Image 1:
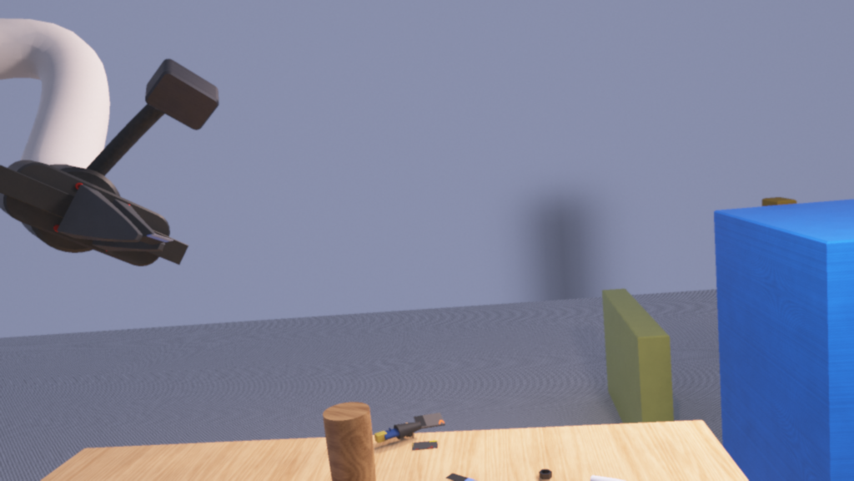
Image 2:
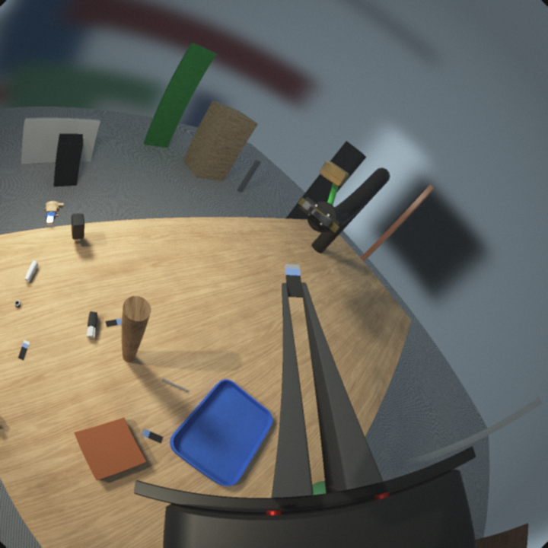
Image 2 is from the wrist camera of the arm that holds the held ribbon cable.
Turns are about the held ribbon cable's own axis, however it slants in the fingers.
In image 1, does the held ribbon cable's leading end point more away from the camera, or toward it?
Toward
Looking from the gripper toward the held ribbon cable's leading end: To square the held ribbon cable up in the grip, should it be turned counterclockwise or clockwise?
Counterclockwise
